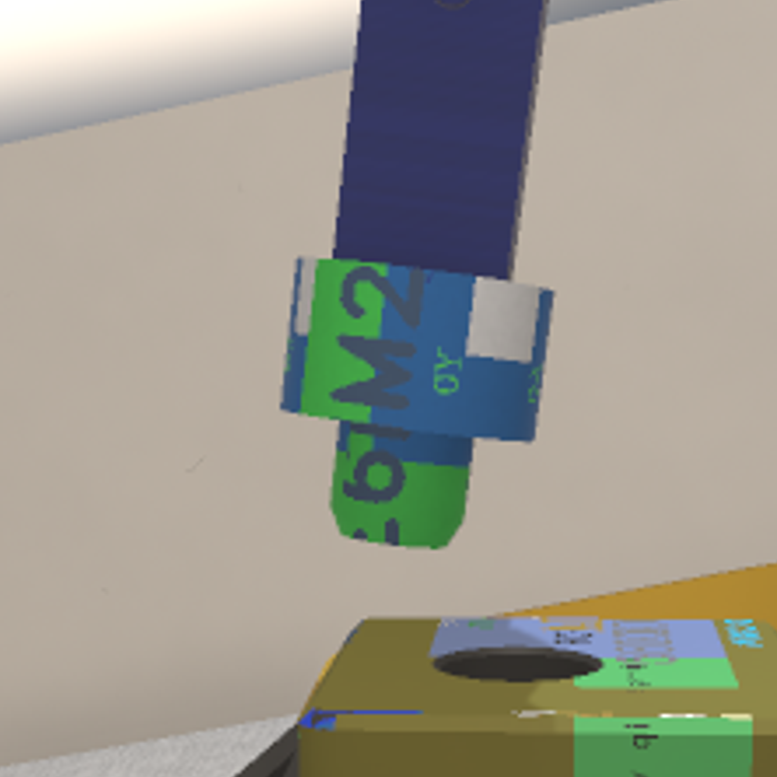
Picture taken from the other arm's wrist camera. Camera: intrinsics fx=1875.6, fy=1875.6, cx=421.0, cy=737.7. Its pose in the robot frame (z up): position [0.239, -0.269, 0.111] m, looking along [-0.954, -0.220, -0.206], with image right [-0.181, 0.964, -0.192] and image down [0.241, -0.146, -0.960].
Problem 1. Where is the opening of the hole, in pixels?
[517, 663]
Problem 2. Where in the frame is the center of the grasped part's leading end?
[393, 540]
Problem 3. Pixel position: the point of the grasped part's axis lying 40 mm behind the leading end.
[452, 55]
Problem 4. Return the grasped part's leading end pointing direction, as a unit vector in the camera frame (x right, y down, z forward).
[-0.12, 0.97, 0.20]
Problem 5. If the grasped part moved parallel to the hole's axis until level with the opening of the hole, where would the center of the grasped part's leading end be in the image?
[394, 607]
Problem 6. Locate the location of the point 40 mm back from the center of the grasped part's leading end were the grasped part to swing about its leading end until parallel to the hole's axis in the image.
[388, 48]
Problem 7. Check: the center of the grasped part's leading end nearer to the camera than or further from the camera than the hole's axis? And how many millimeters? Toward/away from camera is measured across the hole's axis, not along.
further, 23.6 mm
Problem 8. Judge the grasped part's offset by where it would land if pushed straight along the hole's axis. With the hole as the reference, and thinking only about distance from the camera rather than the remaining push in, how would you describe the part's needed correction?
Closer to the camera
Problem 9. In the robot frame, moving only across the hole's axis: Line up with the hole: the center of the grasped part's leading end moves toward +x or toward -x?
+x
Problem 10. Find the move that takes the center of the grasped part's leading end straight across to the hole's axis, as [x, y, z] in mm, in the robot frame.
[21.7, 13.5, -2.6]
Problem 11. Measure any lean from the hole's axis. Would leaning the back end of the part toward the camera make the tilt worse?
No
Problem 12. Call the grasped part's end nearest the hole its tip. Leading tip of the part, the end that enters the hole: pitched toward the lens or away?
Toward the lens
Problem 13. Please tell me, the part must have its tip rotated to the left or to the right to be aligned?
To the right.
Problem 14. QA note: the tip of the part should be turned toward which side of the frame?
Right
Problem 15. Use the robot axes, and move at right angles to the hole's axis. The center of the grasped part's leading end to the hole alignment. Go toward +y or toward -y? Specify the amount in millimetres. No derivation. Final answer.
+y, 13.5 mm
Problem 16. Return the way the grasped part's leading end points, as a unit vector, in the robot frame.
[0.07, -0.30, -0.95]
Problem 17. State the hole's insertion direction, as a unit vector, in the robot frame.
[0.00, -0.19, -0.98]
